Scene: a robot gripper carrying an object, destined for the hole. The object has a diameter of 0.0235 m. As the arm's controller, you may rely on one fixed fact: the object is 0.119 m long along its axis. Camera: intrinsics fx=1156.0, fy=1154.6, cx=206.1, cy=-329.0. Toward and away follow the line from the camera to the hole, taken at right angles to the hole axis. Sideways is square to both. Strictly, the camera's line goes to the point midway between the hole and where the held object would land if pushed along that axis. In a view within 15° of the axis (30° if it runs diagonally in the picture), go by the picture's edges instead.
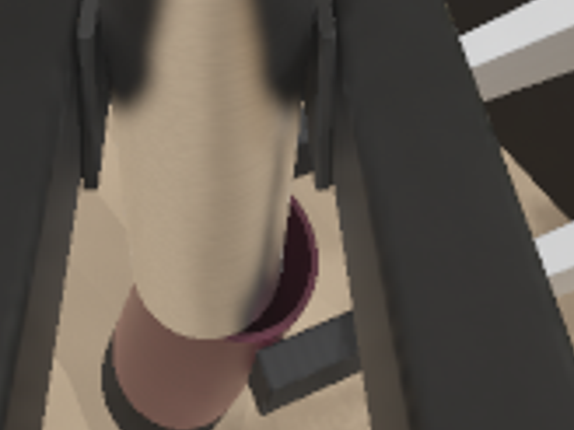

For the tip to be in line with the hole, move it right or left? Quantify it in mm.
right, 3.5 mm

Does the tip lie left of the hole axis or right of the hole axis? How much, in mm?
left, 3.5 mm

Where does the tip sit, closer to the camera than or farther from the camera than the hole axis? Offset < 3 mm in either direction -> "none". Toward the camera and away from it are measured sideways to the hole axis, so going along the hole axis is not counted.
closer

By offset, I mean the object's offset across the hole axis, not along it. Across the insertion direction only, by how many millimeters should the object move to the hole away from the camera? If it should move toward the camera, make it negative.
+5.1 mm

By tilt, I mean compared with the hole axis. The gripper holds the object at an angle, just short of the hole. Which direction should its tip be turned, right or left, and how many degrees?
Left, 9 degrees
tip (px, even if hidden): (206, 260)
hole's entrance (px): (238, 250)
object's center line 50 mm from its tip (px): (206, 119)
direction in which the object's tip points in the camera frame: [0.00, 0.72, 0.70]
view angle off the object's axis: 19 deg
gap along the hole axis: 2.4 mm
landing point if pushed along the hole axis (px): (203, 265)
